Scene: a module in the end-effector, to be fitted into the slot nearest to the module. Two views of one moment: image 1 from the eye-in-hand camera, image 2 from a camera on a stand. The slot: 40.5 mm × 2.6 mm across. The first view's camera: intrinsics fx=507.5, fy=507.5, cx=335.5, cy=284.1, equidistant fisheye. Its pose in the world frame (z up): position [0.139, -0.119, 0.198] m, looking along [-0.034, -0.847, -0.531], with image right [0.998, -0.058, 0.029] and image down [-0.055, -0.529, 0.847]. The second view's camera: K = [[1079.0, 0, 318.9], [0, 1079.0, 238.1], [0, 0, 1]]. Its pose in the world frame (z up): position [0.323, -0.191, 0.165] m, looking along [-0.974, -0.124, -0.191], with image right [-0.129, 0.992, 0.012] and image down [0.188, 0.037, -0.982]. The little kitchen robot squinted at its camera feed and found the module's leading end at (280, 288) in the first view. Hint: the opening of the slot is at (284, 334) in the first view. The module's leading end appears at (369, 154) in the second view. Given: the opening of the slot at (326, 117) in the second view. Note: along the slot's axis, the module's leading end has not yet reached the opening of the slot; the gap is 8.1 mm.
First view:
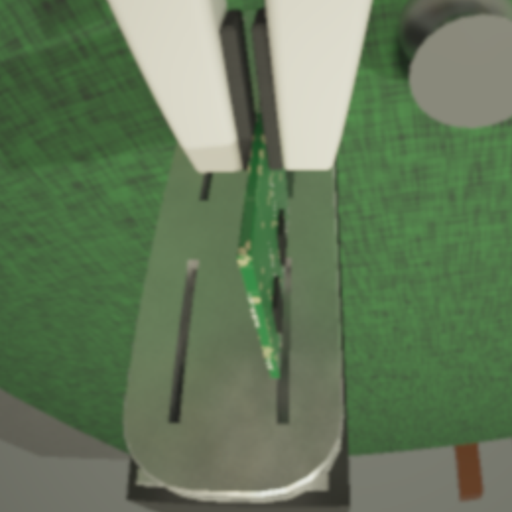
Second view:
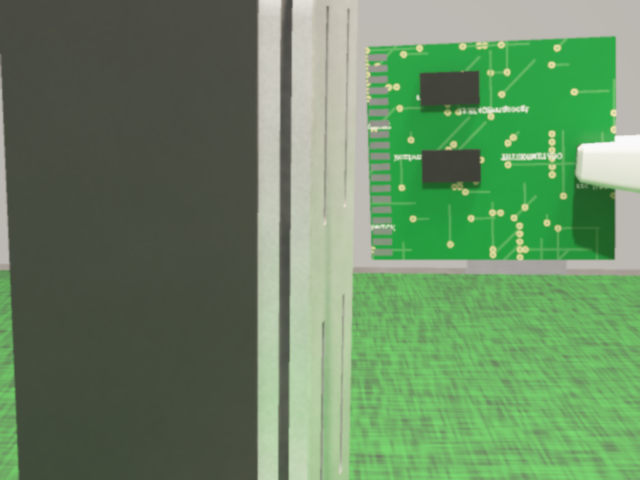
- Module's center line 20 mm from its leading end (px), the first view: (272, 233)
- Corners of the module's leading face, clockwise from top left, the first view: (281, 212), (288, 212), (279, 377), (271, 377)
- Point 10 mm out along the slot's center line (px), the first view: (280, 311)
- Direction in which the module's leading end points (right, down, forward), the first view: [-0.02, 0.48, 0.88]
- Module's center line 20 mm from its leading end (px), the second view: (477, 152)
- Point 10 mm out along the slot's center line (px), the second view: (379, 118)
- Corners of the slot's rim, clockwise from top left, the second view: (326, 5), (329, 6), (326, 223), (323, 225)
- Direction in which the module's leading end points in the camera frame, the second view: [-0.98, 0.00, 0.21]
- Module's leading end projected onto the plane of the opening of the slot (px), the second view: (326, 153)
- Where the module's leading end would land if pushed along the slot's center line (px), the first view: (283, 307)
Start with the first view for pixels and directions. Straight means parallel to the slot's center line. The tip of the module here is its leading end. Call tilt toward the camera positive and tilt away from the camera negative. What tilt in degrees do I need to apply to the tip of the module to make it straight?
+3°
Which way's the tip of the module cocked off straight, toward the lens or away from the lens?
Away
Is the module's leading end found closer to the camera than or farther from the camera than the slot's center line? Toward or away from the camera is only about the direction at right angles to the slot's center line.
Farther
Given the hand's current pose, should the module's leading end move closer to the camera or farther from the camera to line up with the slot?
Closer
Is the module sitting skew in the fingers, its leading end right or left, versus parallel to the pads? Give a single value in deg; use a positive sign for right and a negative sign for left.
-1
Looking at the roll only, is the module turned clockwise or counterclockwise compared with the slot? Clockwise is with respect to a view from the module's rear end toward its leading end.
Clockwise
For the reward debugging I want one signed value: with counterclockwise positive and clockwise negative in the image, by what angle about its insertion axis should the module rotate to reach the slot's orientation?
2°
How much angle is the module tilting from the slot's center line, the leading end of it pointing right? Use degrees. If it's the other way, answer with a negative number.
0
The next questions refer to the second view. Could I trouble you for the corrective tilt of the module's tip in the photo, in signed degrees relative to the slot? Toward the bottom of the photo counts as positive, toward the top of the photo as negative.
-3°
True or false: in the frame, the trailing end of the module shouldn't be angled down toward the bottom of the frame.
False
